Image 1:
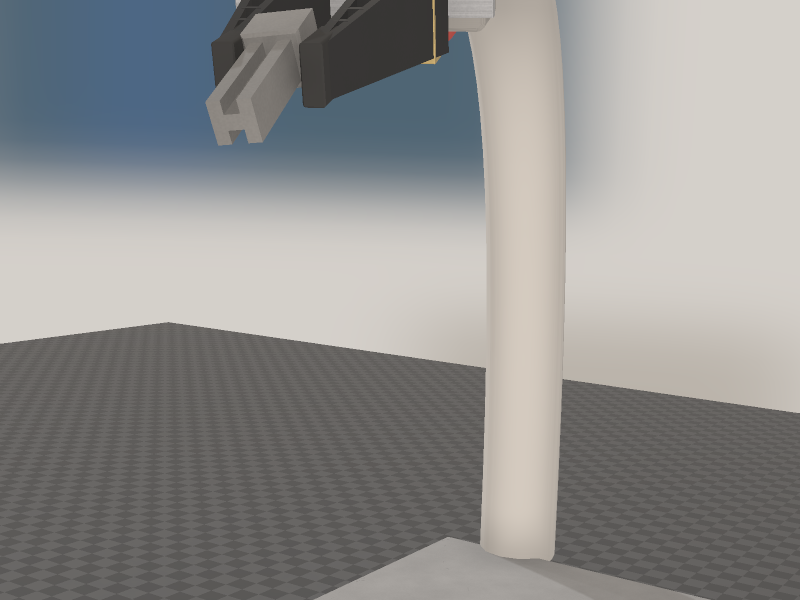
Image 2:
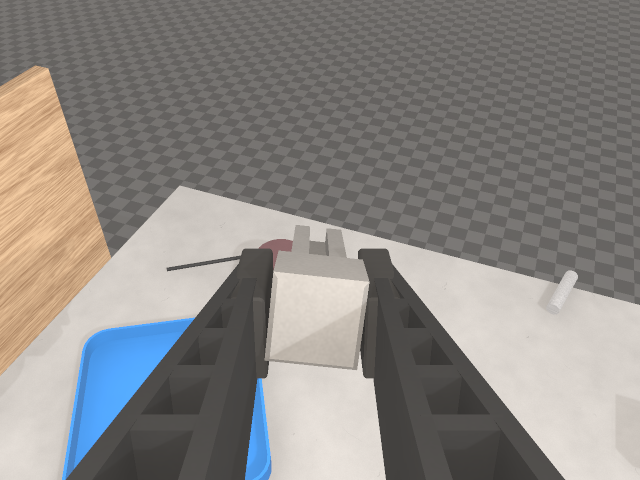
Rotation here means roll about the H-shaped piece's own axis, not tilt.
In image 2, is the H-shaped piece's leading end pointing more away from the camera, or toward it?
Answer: away
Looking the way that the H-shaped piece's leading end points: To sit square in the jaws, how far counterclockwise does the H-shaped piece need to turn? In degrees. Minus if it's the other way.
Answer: 6
